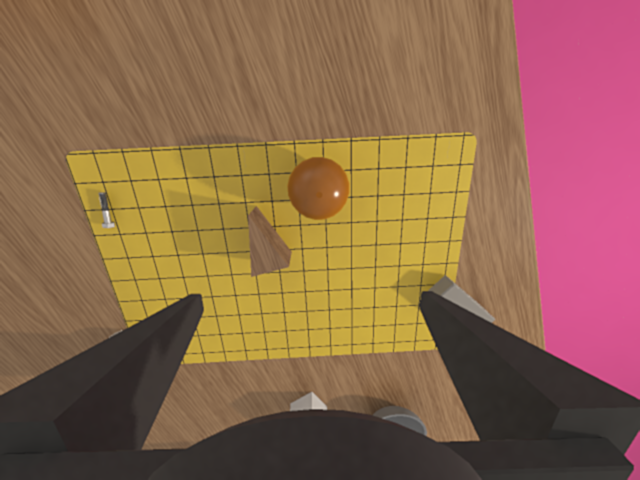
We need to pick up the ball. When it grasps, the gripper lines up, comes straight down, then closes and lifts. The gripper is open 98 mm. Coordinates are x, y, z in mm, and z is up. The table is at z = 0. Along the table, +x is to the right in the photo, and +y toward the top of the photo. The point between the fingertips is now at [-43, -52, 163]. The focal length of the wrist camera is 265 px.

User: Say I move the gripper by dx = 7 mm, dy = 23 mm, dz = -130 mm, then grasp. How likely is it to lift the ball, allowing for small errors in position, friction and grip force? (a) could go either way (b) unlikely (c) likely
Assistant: c

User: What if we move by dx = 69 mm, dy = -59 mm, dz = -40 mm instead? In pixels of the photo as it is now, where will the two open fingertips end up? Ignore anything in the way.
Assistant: [343, 341] and [487, 339]

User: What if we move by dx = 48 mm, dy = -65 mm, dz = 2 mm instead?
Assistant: [311, 406] and [493, 402]

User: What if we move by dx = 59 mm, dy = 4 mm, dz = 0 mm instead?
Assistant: [334, 291] and [548, 288]

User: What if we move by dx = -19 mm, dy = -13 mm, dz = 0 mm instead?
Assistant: [166, 326] and [377, 323]

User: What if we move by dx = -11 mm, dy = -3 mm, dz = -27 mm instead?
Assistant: [202, 279] and [381, 277]

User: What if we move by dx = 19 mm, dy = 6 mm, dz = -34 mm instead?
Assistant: [258, 258] and [431, 257]

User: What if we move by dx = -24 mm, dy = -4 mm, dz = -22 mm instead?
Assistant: [173, 284] and [358, 283]
